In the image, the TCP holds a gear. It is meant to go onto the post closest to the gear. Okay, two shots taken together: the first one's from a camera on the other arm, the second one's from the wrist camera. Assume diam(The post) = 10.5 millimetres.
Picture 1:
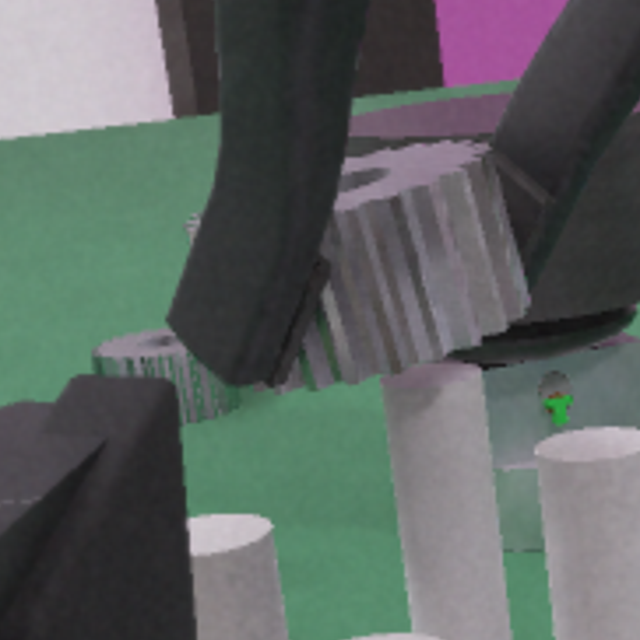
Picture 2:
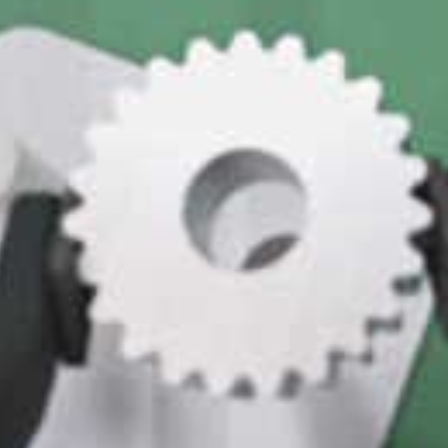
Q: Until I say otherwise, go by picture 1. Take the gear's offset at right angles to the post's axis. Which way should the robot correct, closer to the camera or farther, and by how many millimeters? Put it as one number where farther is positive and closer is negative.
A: -1.8 mm

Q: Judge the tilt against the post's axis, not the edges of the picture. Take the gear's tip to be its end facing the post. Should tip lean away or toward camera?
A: toward

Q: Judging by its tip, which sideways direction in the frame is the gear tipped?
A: Right

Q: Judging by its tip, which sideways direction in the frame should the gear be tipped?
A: Left

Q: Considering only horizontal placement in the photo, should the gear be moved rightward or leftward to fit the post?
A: It should be moved rightward.

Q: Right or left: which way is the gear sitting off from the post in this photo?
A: left

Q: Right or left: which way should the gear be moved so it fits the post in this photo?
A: right
